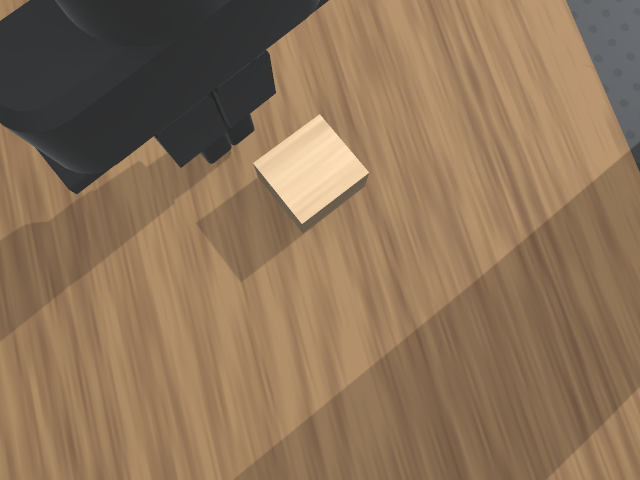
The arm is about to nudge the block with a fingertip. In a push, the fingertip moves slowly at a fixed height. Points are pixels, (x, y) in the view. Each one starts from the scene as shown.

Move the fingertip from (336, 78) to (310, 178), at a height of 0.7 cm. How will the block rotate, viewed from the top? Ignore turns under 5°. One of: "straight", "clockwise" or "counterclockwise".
counterclockwise

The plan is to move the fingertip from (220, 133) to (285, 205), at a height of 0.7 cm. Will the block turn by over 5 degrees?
Yes.

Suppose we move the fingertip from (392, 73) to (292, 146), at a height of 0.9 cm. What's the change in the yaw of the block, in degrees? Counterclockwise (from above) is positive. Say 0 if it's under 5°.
45
